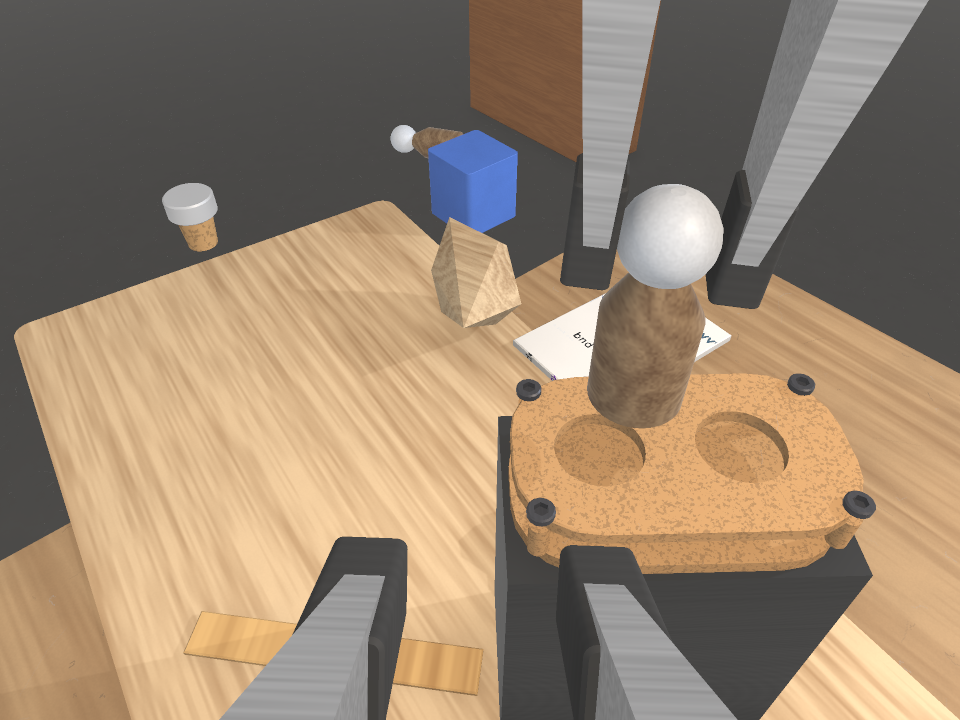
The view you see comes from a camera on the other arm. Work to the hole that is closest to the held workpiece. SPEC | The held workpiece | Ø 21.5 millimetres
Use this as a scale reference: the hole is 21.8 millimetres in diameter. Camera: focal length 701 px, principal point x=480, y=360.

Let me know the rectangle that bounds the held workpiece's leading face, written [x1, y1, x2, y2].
[589, 362, 679, 427]
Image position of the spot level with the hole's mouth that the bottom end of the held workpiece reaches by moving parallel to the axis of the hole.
x=624, y=434
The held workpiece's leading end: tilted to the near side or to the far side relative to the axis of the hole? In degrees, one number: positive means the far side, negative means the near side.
0
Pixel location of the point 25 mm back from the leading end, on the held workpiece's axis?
x=652, y=310
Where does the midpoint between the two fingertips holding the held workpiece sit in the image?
x=657, y=279
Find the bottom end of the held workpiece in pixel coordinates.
x=634, y=393
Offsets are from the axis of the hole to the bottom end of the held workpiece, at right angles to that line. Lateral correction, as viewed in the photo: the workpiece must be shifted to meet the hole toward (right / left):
Left
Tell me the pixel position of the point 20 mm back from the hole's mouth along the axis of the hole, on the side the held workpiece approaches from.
x=610, y=391
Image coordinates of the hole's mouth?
x=599, y=448
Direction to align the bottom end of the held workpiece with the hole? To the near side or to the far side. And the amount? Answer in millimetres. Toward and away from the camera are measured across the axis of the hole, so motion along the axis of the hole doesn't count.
5.9 mm to the near side
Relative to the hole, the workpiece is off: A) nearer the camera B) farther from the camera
B
